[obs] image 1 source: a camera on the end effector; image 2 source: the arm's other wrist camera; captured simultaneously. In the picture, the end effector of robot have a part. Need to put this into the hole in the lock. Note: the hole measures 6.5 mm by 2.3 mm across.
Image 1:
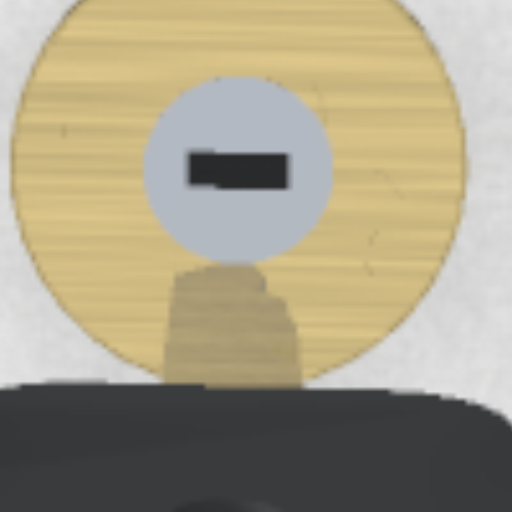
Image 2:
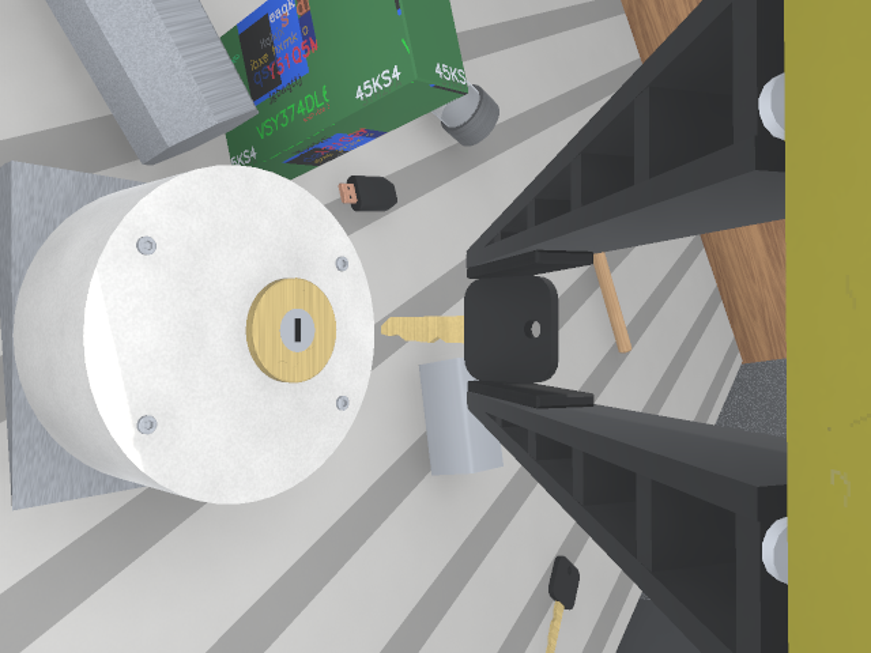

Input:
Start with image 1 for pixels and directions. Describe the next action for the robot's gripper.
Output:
It's lined up and straight, so guide it straight in.
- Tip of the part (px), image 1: (235, 282)
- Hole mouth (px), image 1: (238, 170)
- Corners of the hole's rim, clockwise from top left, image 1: (187, 151), (289, 154), (288, 189), (186, 187)
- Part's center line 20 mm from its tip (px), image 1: (232, 381)
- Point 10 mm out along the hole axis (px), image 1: (237, 200)
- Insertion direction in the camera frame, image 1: [0.02, -0.23, 0.97]
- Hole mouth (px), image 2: (297, 330)
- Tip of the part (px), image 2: (383, 329)
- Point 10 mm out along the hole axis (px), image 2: (321, 330)
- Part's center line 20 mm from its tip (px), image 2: (446, 329)
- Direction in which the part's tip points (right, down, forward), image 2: [-0.76, 0.01, 0.65]
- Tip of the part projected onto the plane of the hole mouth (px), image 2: (298, 330)
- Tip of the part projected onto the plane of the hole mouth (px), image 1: (238, 169)
